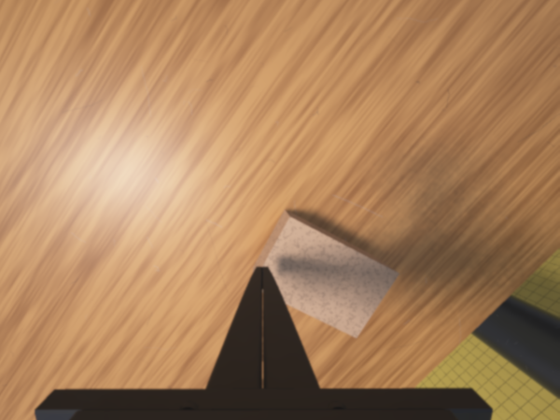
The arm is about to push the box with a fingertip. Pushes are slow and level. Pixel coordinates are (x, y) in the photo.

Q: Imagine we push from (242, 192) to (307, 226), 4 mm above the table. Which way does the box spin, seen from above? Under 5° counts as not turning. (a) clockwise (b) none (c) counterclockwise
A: a

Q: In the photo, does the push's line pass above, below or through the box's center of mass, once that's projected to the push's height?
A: Above it

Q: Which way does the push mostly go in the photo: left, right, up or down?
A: right
